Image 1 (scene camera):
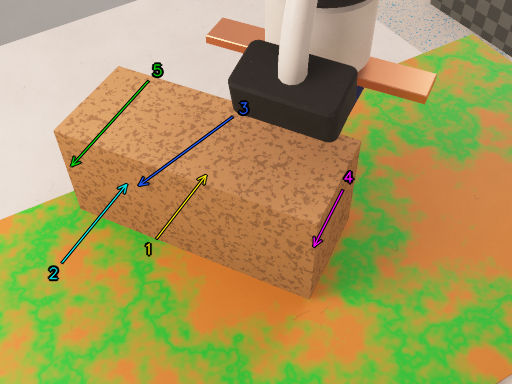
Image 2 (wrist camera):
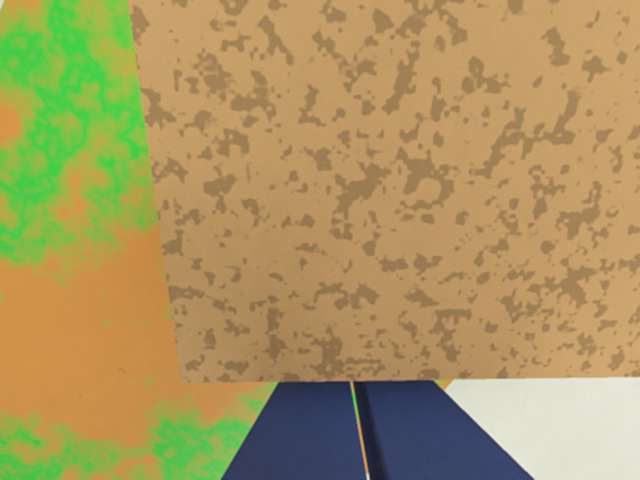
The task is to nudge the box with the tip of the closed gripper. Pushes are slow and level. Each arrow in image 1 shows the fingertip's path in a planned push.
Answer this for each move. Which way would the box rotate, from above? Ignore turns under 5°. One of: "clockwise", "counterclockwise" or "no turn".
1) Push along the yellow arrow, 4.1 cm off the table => no turn
